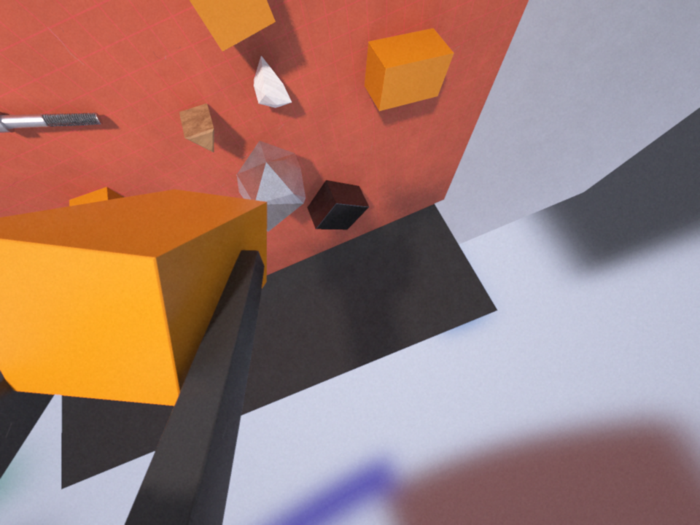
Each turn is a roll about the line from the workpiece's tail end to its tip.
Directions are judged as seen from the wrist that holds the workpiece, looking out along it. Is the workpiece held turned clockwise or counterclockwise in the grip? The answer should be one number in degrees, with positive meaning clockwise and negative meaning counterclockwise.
6.8
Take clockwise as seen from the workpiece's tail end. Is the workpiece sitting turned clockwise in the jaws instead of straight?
Yes
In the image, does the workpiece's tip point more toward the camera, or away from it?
Away
